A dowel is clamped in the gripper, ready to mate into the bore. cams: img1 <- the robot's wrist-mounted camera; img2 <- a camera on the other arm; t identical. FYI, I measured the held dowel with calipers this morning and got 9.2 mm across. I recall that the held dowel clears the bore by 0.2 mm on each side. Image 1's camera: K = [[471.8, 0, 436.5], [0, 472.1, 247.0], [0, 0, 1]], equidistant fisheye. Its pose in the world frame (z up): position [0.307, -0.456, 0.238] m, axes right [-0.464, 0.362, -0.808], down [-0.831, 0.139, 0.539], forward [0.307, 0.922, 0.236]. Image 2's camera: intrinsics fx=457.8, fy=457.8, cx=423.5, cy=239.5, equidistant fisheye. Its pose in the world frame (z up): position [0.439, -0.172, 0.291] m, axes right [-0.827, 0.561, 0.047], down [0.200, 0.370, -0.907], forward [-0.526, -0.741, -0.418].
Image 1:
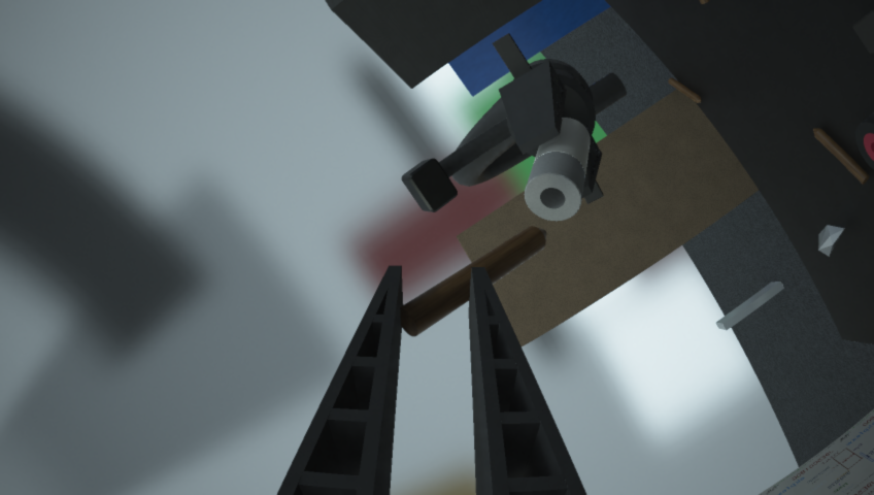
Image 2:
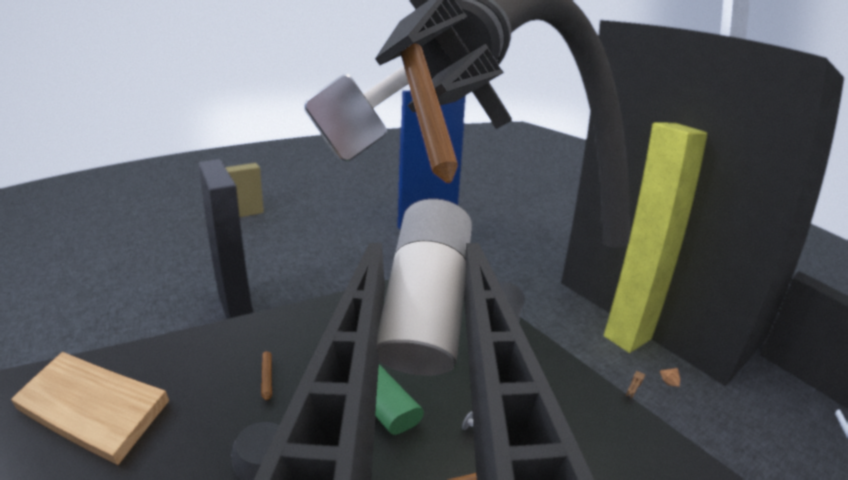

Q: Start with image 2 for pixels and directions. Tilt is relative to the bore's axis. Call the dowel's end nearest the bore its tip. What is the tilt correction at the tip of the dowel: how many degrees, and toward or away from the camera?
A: 18° toward the camera
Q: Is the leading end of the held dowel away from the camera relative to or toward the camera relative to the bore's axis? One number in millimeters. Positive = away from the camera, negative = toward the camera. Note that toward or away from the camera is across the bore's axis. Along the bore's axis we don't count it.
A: -1.5
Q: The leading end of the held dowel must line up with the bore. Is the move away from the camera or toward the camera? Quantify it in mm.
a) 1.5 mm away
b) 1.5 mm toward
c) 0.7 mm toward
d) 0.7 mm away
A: a
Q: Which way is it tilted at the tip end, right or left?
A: right
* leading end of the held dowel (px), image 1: (544, 232)
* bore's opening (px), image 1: (552, 198)
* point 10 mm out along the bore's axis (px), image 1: (548, 214)
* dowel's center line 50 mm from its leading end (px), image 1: (441, 300)
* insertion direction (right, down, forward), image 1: [0.33, -0.65, 0.69]
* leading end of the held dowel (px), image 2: (448, 181)
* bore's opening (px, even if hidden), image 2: (437, 222)
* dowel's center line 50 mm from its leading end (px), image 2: (417, 74)
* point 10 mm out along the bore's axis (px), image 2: (441, 200)
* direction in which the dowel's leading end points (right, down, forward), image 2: [0.22, 0.92, -0.33]
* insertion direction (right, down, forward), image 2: [-0.14, 0.77, -0.62]
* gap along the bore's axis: 17.9 mm
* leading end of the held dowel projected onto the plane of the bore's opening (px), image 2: (442, 220)
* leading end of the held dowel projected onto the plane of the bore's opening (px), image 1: (551, 202)
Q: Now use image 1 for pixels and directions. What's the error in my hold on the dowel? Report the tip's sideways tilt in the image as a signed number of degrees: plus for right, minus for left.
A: 28°
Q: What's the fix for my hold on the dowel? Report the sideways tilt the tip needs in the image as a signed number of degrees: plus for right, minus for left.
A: -28°
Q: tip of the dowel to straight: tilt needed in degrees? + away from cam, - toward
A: -3°
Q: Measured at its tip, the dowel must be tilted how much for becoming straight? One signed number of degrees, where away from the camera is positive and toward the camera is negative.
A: -3°
